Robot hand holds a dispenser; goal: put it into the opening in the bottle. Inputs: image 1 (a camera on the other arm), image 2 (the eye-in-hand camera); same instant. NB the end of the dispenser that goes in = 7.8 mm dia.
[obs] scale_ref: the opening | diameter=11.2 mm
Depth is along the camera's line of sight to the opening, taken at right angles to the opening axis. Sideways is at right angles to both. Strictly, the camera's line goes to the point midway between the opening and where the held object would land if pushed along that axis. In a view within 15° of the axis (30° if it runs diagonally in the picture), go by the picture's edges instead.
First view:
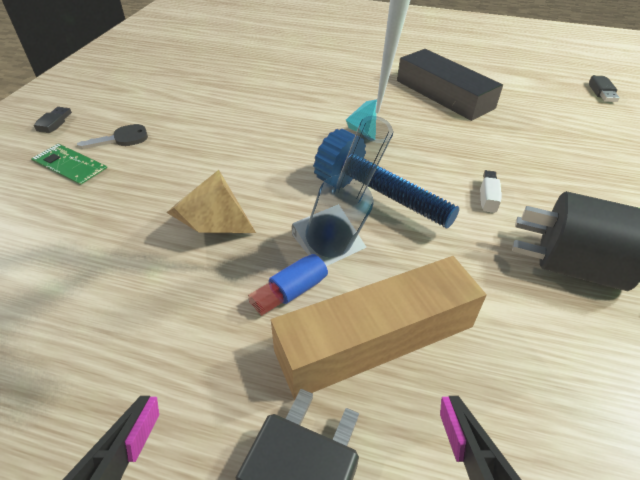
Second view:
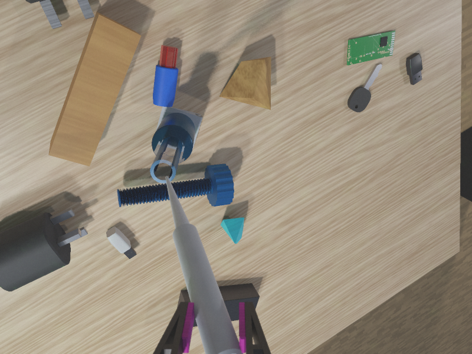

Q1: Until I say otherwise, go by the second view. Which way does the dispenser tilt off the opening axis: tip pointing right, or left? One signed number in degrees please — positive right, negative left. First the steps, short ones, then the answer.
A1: Tip at (166, 177)
50 mm back along its center line: (184, 231)
If it were straight, that would be at (153, 218)
The difference has a component of 33.5 px right
At about 2.2 px/mm, that's 33.5 / 2.2 = 15.2 mm
Its tail end leans asin(15.2 / 50) = 18° that way, so its tip points left
=> -18
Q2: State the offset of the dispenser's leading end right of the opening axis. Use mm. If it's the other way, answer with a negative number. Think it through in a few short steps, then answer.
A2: Tip at (166, 177), opening at (163, 171)
Gap along the axis ≈ 7.6 mm
Pushed straight in, it lands at (168, 172)
Its miss has a component of 5.0 px right
Scale that way ≈ 1.7 px/mm
Offset = 5.0 / 1.7 = 2.9 mm
=> 2.9
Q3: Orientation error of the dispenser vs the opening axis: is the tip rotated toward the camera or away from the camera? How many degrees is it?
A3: toward, 4 degrees
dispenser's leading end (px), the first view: (377, 112)
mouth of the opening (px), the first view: (376, 129)
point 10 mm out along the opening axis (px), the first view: (383, 113)
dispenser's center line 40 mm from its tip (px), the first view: (397, 13)
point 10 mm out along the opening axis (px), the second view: (160, 177)
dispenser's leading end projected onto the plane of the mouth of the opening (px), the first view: (372, 124)
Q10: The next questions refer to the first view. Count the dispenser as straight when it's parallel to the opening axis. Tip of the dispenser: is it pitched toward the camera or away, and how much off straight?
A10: Toward, 15°
